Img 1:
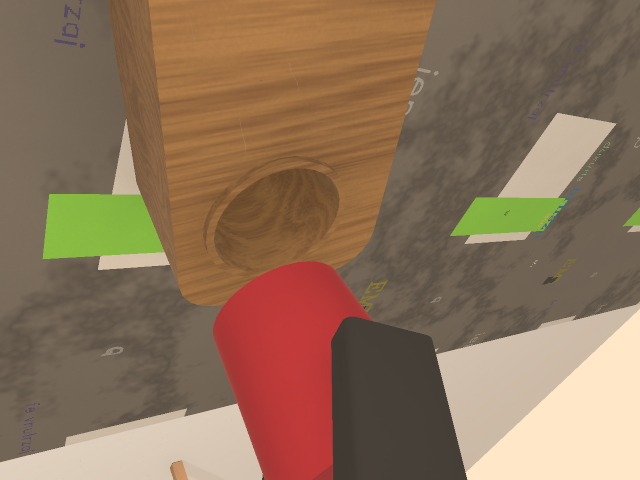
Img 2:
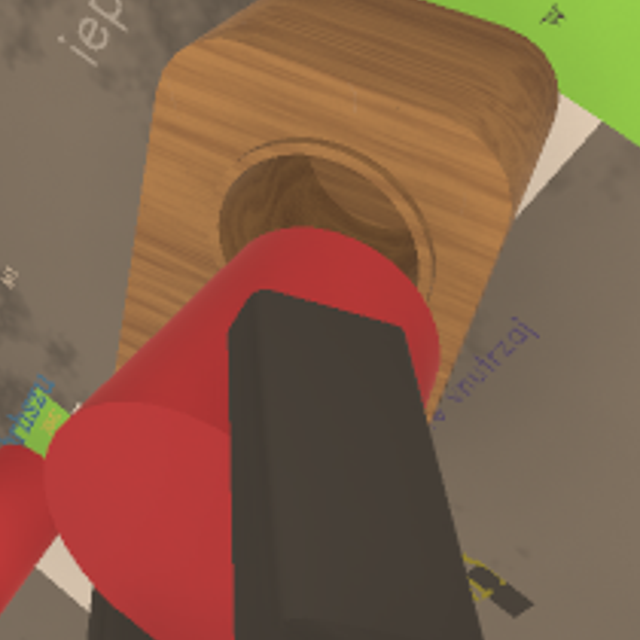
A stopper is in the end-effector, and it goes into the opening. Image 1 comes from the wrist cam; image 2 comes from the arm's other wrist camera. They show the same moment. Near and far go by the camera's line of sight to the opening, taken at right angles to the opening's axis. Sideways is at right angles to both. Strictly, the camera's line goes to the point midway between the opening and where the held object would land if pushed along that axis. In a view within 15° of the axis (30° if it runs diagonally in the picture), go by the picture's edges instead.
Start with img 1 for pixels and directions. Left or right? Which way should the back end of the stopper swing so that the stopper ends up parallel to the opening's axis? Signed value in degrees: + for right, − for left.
0
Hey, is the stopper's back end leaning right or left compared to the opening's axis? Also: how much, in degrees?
0°
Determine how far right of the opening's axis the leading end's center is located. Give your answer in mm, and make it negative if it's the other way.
-9.4
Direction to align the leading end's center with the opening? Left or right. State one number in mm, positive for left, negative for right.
-9.4
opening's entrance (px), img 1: (279, 223)
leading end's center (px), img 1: (279, 310)
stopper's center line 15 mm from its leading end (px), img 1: (312, 370)
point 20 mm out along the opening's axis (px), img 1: (319, 287)
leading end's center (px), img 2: (324, 330)
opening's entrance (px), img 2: (313, 252)
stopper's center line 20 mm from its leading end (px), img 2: (257, 435)
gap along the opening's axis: 19.7 mm
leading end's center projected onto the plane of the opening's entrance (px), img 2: (375, 252)
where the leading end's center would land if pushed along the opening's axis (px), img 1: (244, 245)
